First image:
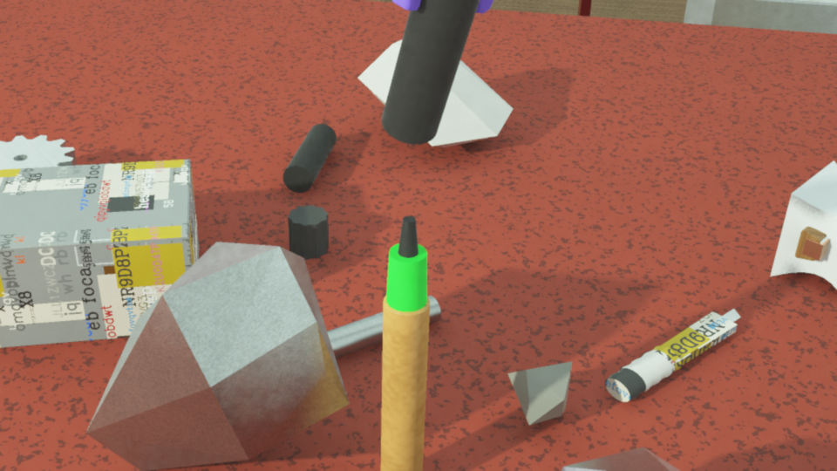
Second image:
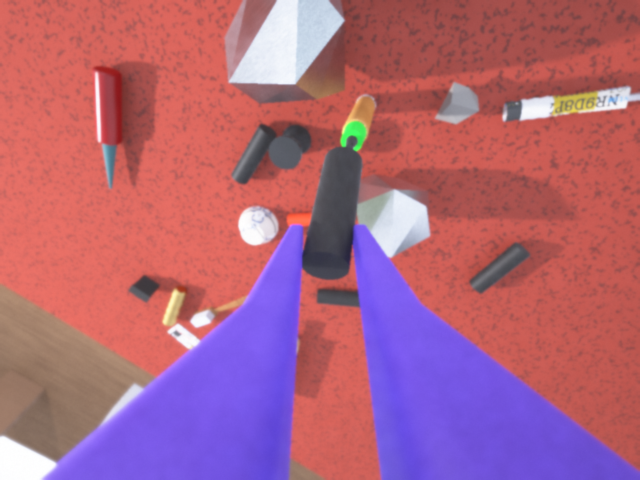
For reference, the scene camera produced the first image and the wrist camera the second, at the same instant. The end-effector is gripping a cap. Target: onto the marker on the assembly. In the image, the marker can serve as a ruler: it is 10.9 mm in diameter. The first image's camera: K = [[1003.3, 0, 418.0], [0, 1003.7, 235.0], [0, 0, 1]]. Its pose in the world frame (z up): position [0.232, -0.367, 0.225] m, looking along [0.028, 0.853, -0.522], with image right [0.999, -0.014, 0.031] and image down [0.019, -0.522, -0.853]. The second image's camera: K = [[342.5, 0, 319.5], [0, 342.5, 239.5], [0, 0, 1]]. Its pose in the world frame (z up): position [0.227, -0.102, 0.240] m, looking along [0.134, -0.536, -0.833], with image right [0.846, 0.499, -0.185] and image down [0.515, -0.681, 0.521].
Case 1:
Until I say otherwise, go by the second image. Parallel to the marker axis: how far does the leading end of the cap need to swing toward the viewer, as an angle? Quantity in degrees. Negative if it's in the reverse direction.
-18.5

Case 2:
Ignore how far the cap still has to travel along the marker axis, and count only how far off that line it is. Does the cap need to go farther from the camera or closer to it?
Farther from the camera, by 2.4 mm.

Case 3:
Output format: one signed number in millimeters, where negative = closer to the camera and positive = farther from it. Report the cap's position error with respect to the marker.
-2.4
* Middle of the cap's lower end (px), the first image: (409, 125)
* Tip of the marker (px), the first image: (409, 219)
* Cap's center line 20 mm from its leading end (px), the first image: (428, 61)
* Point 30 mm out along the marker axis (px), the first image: (412, 110)
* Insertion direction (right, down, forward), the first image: [-0.03, 0.85, 0.52]
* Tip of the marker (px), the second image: (349, 147)
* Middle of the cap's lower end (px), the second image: (343, 162)
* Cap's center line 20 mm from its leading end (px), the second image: (336, 201)
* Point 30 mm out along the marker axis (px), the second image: (339, 172)
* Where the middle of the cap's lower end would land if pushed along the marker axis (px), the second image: (351, 142)
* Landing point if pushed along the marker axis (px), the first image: (406, 214)

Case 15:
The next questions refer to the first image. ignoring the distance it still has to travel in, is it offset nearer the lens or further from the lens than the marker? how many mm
further from the lens, 2.3 mm

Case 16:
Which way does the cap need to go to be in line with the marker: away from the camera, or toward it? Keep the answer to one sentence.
It needs to go toward the camera.
